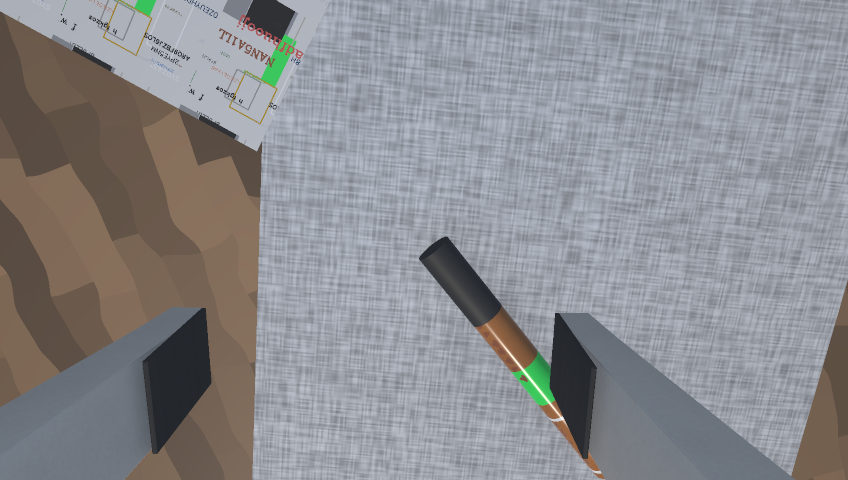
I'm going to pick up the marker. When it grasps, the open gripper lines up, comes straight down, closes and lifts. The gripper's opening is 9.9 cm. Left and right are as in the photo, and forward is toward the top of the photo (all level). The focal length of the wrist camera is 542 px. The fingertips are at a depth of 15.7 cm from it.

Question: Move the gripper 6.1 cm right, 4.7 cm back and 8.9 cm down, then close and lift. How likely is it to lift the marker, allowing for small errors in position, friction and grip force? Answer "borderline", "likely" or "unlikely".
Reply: likely

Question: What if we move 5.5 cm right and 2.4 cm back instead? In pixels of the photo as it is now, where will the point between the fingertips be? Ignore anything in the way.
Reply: (567, 420)

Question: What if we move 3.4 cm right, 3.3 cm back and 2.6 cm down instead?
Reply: (484, 403)

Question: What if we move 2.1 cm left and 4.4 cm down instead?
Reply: (331, 297)

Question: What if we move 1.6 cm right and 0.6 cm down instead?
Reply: (434, 339)

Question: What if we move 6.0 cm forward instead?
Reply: (377, 136)

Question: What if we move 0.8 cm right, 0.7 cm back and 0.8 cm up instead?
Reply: (407, 385)

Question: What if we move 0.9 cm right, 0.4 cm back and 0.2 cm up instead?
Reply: (412, 365)

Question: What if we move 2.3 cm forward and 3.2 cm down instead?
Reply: (386, 243)
